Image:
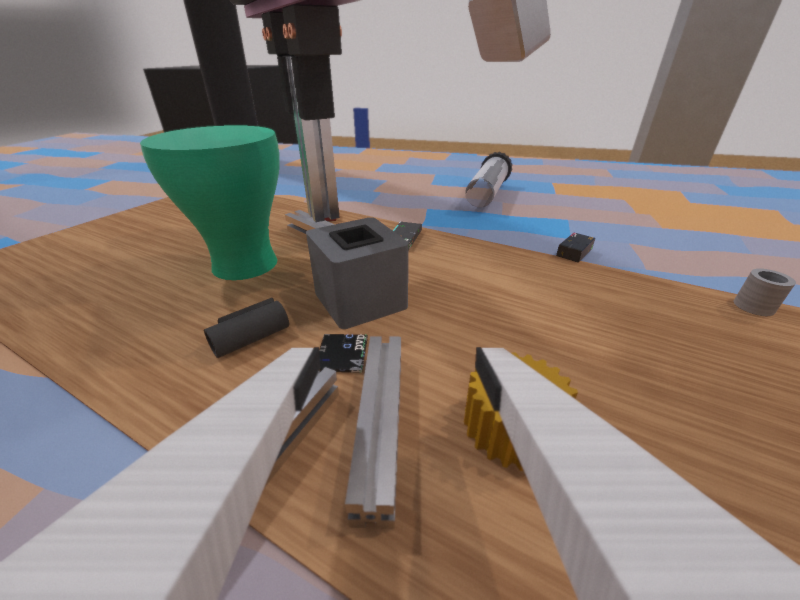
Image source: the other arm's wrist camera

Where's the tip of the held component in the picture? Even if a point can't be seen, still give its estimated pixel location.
(323, 216)
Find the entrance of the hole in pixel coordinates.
(355, 235)
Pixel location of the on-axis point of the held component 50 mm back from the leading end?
(312, 126)
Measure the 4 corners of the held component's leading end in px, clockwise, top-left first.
(308, 214), (331, 210), (339, 218), (315, 222)
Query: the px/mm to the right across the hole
1.8
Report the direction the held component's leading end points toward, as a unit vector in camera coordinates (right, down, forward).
[0.01, 0.82, 0.57]
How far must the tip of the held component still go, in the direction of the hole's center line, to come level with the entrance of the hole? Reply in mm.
2 mm
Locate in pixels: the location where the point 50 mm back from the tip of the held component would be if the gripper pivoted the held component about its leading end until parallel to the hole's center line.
(312, 126)
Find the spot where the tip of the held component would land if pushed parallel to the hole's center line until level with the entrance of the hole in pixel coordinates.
(324, 219)
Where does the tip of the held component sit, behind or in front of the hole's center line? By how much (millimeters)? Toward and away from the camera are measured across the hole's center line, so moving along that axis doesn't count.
behind, 27 mm
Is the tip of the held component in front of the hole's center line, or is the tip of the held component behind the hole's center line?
behind
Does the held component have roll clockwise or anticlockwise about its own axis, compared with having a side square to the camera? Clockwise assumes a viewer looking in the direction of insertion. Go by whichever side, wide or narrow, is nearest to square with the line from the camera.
anticlockwise
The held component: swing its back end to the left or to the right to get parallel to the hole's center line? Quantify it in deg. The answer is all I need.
0°
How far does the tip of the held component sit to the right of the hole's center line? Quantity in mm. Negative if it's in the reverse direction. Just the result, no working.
-17
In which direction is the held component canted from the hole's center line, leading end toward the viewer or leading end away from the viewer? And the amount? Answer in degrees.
0°
